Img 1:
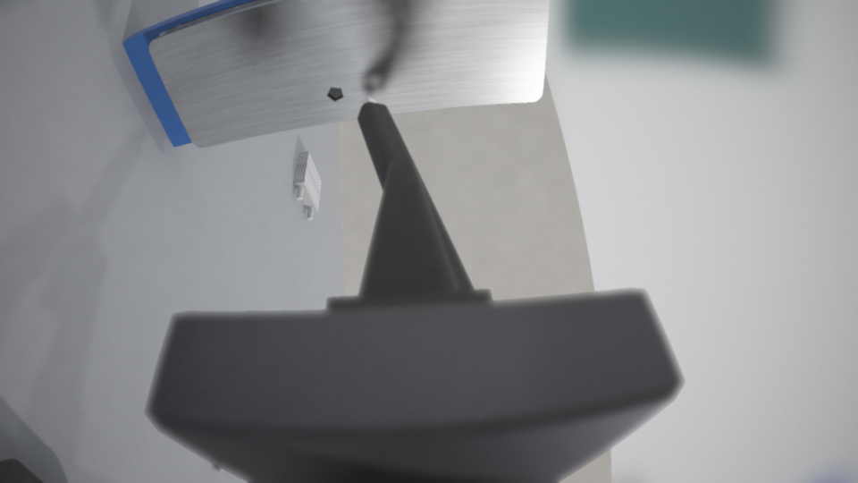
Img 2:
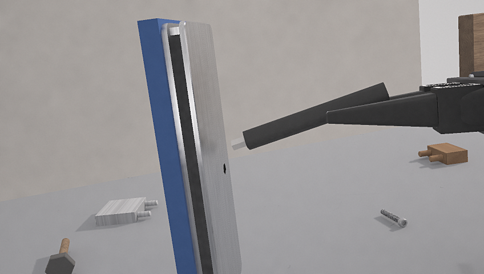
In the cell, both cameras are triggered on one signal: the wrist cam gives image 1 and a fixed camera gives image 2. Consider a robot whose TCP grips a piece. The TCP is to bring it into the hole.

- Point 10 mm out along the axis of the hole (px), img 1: [331, 109]

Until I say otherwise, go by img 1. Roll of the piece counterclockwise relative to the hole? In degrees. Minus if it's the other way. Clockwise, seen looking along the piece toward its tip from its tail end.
-28.4

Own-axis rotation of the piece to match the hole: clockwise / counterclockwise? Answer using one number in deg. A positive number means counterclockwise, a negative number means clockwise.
28.4
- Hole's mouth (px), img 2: [224, 168]

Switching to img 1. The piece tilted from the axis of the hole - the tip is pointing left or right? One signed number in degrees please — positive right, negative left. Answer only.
-14.0
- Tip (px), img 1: [367, 103]
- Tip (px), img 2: [232, 145]
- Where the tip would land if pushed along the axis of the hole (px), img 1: [368, 95]
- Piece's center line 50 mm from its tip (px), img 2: [329, 112]
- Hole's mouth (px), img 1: [335, 94]

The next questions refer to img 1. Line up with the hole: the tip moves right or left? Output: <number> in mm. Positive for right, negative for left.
-11.2
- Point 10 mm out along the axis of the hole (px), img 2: [244, 167]
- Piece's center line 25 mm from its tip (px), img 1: [386, 146]
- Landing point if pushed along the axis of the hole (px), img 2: [222, 146]
